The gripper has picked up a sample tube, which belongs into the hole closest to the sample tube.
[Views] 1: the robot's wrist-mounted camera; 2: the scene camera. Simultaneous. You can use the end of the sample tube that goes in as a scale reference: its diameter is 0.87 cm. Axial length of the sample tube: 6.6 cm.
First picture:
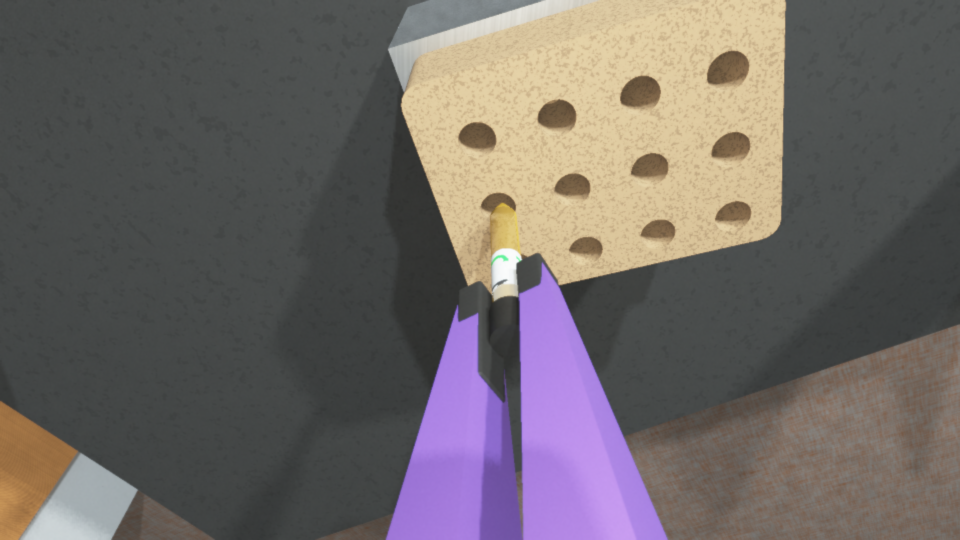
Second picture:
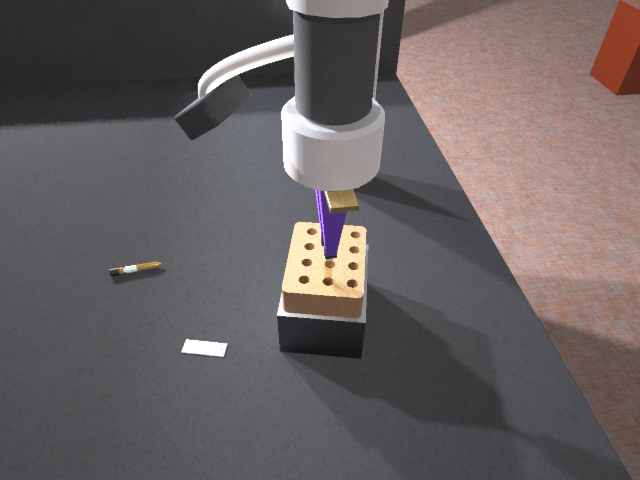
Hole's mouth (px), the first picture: (498, 208)
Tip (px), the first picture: (502, 205)
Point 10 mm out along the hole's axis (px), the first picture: (499, 223)
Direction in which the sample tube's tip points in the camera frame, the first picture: [0.00, -0.58, 0.81]
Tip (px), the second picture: (327, 280)
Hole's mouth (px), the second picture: (328, 281)
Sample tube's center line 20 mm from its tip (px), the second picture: (328, 266)
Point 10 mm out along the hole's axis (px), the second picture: (328, 274)
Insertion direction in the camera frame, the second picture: [-0.01, 0.73, 0.68]
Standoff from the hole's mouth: 0.1 mm
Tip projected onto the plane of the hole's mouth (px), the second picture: (327, 280)
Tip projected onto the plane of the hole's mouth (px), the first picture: (502, 205)

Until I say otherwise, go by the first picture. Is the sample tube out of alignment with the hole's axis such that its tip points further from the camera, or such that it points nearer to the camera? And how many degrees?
0°

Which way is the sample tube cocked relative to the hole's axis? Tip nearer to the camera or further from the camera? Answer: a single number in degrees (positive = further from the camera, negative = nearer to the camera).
0

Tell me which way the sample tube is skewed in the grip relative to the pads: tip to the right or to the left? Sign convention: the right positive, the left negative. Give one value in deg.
0

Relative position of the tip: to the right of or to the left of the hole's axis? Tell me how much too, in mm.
1.5 mm right

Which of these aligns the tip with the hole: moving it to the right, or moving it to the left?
Left

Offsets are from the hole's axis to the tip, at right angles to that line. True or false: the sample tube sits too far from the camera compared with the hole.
False

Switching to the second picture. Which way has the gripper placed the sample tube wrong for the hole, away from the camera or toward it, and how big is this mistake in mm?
Away from the camera, 1.6 mm.

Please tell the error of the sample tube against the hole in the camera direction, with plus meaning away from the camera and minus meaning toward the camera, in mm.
+1.6 mm
